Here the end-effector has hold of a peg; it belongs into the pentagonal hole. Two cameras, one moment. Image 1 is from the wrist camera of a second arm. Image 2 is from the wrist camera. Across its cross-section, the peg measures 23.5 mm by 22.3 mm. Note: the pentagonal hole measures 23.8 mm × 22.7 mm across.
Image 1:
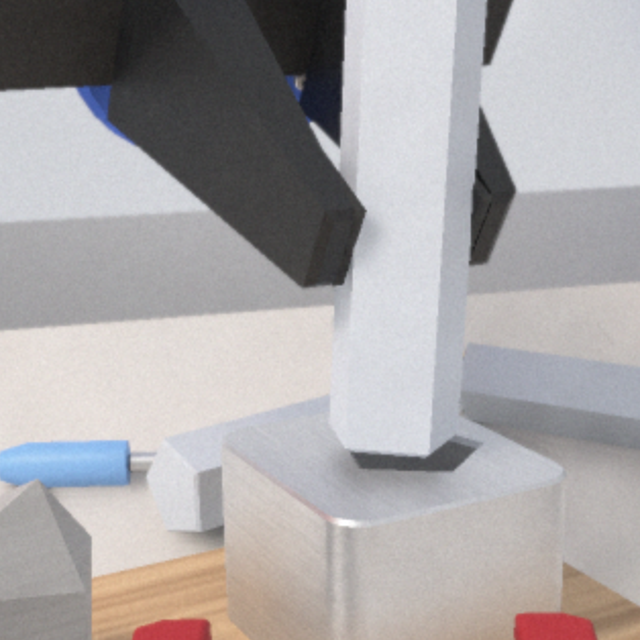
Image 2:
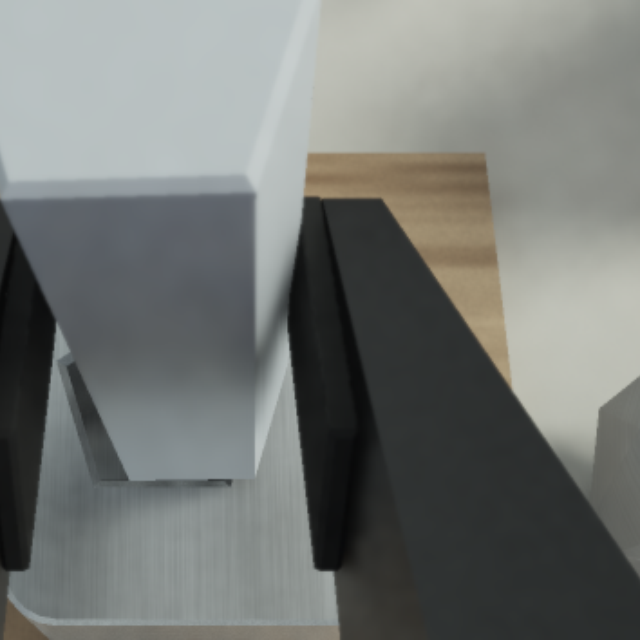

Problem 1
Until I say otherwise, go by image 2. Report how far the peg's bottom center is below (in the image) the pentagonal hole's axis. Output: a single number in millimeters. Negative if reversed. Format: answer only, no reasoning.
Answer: 0.9

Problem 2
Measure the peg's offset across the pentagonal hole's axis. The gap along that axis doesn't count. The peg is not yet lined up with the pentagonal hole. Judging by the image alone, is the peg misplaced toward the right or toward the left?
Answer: Toward the right

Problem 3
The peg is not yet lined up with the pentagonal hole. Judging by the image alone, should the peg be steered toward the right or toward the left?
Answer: Toward the left
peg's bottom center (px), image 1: [391, 438]
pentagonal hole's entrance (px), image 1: [410, 448]
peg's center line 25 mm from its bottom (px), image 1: [398, 302]
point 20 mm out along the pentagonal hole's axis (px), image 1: [411, 342]
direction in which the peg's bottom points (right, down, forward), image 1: [-0.04, 0.96, 0.26]
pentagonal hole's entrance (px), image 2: [162, 395]
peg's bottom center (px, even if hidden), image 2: [191, 397]
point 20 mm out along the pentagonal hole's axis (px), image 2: [160, 346]
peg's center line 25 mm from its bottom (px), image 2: [180, 333]
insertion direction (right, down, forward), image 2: [0.00, 0.41, 0.91]
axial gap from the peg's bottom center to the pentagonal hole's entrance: 2.3 mm
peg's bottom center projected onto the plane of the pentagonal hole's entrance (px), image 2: [191, 402]
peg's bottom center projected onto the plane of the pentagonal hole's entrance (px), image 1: [391, 450]

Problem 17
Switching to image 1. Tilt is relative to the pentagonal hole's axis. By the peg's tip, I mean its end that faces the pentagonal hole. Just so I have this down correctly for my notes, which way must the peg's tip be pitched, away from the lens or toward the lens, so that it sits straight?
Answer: Away

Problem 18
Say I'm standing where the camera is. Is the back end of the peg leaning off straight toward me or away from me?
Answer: Away

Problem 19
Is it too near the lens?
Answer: Yes

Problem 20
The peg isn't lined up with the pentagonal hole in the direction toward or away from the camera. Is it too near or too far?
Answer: Too near

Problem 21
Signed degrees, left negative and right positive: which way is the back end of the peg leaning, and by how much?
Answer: +3°
